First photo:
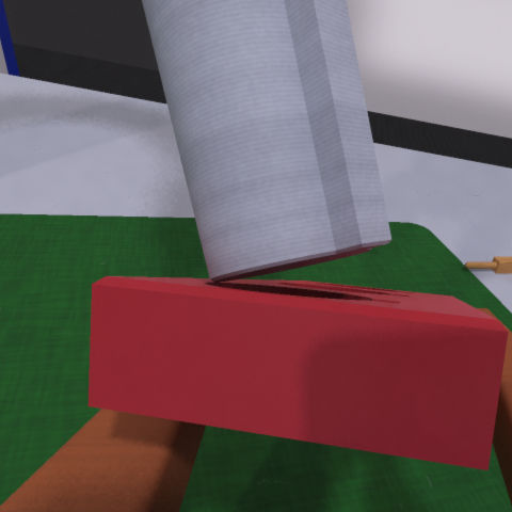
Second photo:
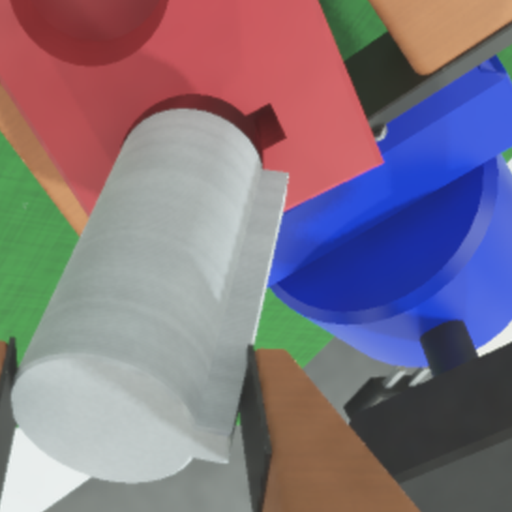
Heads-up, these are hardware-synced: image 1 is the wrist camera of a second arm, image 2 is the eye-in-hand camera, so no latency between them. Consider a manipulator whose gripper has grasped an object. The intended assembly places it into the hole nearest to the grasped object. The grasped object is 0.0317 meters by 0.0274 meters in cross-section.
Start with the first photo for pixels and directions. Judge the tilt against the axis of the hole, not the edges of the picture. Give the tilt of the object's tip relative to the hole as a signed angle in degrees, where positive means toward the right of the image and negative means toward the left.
+17°
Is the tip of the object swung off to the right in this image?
Yes.
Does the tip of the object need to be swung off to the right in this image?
No.
